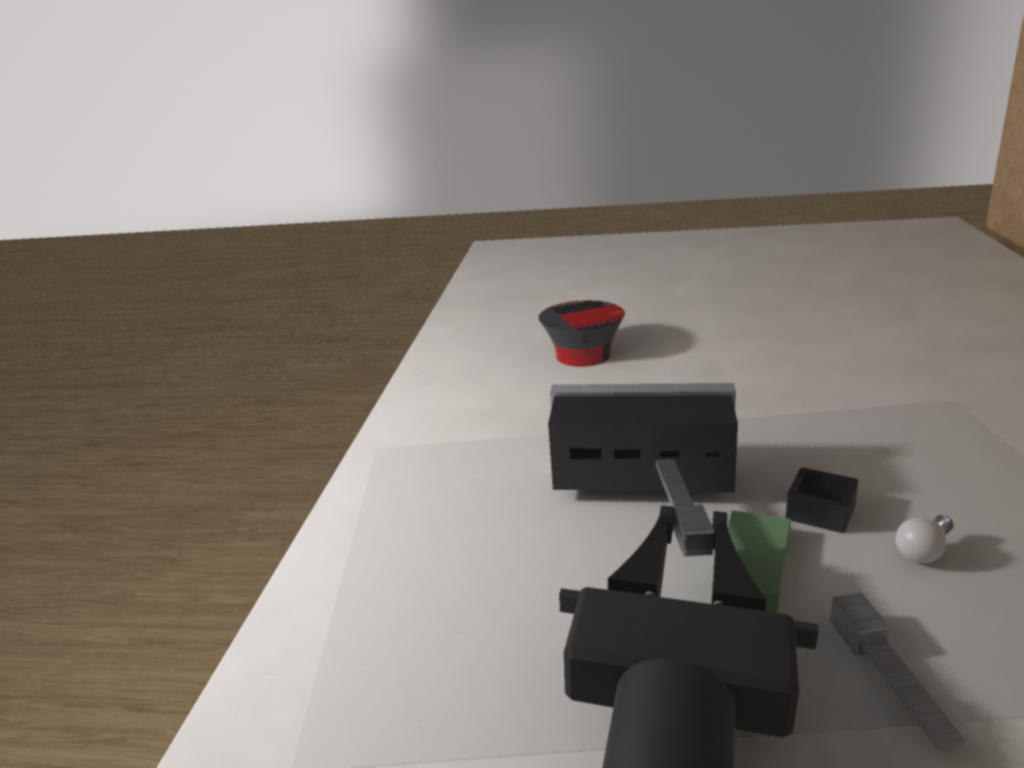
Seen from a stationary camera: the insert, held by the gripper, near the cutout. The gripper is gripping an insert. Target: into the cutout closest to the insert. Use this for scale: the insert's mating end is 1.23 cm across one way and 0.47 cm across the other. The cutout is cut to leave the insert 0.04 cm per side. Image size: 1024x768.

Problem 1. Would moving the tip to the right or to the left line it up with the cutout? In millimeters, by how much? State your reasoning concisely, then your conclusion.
Tip at [664, 462], cutout at [669, 454]
Gap along the axis ≈ 5.7 mm
Pushed straight in, it lands at [664, 458]
Its miss has a component of 5.4 px to the left
Scale that way ≈ 1.47 px/mm
Offset = 5.4 / 1.47 = 3.7 mm
So: 3.7 mm right
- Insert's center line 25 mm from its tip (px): [672, 481]
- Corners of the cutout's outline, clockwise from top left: [660, 450], [679, 451], [679, 457], [660, 457]
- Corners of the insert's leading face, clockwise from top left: [655, 459], [673, 458], [673, 464], [655, 465]
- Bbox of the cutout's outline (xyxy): [660, 450, 679, 457]
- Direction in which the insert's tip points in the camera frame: [-0.03, -0.41, 0.91]
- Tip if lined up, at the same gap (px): [669, 458]
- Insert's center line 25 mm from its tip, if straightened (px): [665, 482]
